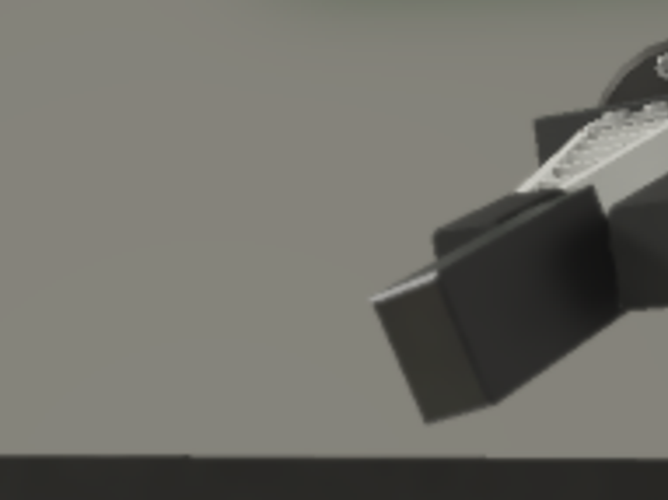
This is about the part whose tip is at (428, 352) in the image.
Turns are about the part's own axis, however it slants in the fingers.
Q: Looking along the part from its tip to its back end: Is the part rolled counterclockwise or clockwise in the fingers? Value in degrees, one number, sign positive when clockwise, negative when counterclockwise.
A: -15
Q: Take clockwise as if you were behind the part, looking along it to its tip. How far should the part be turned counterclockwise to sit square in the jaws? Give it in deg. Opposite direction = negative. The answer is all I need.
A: +15
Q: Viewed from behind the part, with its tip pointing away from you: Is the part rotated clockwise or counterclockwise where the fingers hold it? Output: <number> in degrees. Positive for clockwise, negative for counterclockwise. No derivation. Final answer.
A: +15
